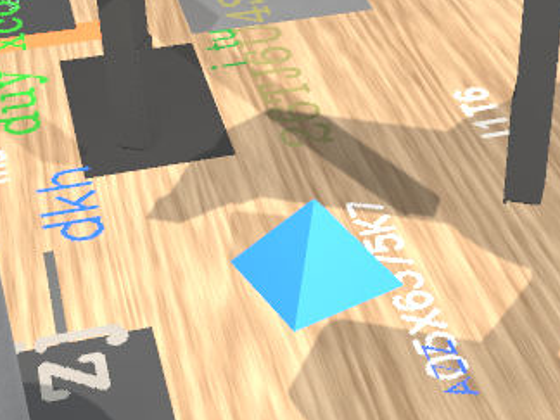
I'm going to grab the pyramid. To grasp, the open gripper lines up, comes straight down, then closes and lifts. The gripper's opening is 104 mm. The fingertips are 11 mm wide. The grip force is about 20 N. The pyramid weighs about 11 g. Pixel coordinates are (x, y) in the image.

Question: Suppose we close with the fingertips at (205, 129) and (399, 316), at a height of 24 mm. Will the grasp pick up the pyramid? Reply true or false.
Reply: false
